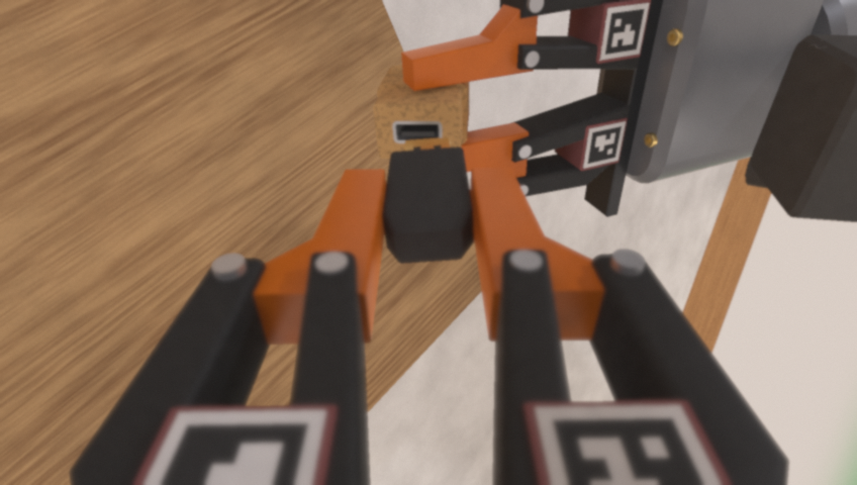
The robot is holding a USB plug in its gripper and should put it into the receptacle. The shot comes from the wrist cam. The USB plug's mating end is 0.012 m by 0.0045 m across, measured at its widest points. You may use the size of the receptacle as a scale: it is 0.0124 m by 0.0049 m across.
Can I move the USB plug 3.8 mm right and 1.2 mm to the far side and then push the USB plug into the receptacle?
No. That move goes the wrong way. Swing the USB plug's tail end 6 degrees left and 2 degrees to the far side, pivoting on its tip. Shift the USB plug 3.8 mm left and 1.2 mm to the far side. Then slide it straight in.
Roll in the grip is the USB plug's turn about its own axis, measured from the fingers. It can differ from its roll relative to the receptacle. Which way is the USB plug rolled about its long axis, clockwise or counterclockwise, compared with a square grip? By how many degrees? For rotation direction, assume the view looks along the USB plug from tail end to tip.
4 degrees counterclockwise
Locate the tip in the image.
[427, 146]
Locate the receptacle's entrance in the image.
[417, 132]
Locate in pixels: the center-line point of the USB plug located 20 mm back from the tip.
[428, 182]
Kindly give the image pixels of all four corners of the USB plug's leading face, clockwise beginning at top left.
[404, 140], [449, 136], [450, 152], [406, 155]
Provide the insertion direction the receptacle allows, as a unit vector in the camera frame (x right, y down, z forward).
[0.10, -0.56, 0.82]
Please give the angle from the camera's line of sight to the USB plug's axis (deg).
25
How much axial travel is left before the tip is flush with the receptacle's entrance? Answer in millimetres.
9.2 mm
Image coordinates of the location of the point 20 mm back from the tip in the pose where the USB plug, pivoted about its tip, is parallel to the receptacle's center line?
[418, 182]
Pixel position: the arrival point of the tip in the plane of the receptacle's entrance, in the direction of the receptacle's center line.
[431, 132]
